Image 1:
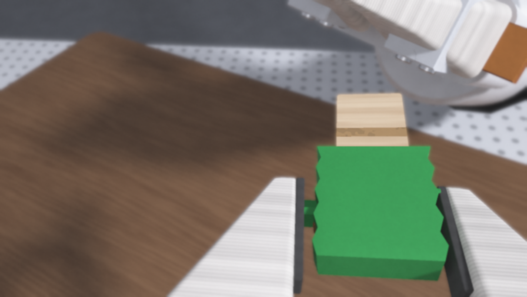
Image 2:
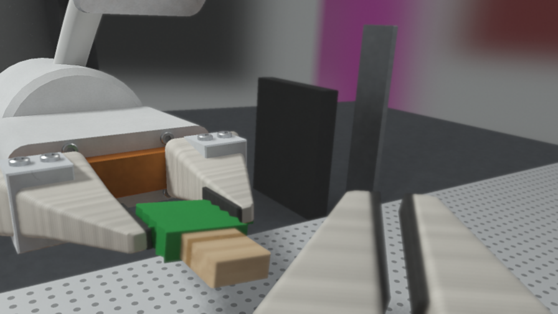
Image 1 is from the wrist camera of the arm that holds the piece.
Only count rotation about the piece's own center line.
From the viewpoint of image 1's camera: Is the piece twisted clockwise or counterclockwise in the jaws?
Counterclockwise
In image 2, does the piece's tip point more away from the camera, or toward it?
Toward
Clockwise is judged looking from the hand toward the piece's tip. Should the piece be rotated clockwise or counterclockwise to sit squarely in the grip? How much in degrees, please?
Clockwise, 8°
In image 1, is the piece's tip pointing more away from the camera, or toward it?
Away
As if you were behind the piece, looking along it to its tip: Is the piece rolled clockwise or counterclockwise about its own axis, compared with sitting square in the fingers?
Counterclockwise
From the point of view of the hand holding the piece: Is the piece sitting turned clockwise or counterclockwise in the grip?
Counterclockwise
